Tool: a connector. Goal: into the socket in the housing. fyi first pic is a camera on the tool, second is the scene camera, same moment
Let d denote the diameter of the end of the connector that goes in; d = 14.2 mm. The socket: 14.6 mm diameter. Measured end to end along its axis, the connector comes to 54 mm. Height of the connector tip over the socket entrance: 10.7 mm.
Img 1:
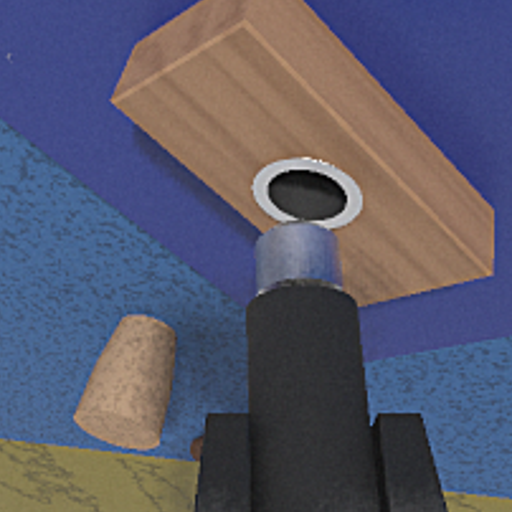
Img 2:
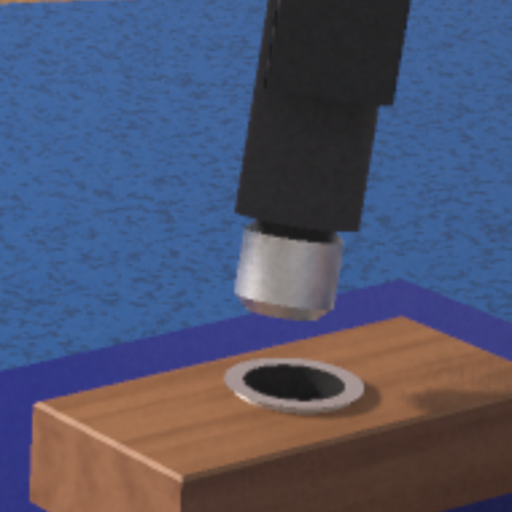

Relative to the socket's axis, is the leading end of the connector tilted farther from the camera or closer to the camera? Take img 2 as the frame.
Closer
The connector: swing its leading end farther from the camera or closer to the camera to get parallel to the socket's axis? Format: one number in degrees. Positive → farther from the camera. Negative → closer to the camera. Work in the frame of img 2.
13
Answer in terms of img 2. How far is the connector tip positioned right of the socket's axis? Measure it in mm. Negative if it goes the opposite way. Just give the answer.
-2
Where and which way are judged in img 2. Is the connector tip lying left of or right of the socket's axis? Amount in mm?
Left, 2 mm
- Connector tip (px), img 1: [296, 234]
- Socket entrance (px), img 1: [306, 195]
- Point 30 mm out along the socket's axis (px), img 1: [276, 340]
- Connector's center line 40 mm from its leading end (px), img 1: [312, 476]
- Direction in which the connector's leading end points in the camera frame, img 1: [0.03, -0.84, 0.55]
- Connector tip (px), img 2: [281, 314]
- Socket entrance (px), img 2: [293, 382]
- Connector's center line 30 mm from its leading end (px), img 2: [313, 113]
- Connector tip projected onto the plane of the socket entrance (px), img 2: [276, 381]
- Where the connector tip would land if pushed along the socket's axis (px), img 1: [306, 187]
